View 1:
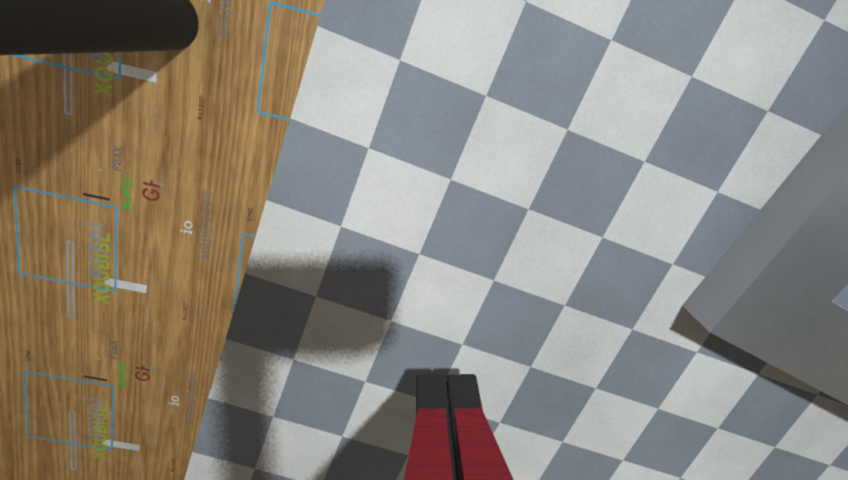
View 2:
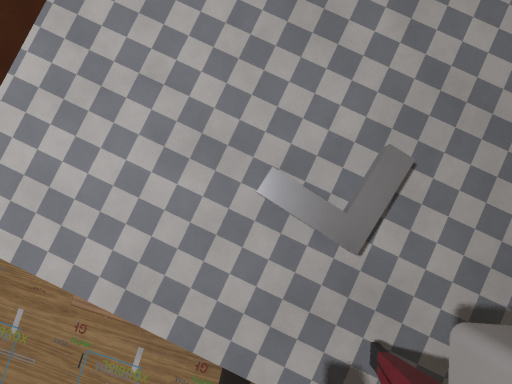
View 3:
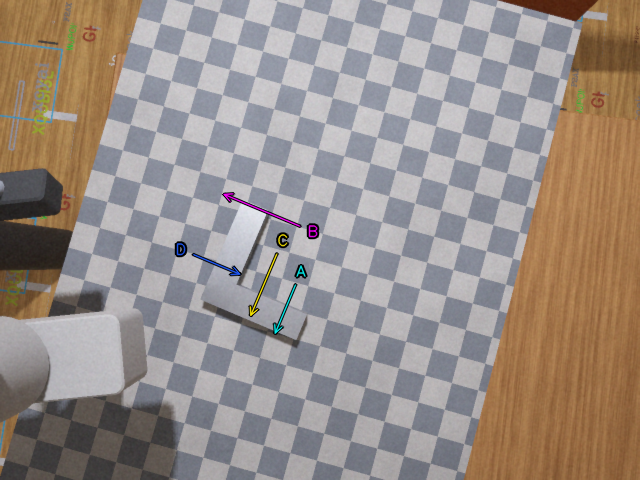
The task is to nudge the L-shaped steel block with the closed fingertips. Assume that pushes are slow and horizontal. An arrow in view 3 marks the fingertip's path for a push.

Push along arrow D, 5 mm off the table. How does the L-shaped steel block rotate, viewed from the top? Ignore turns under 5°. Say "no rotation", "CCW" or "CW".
no rotation
